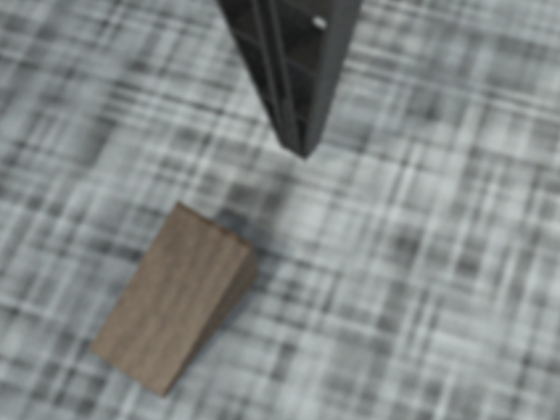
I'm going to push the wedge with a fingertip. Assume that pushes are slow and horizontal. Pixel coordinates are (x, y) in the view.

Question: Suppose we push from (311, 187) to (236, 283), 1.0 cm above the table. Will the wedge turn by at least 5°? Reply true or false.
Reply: true
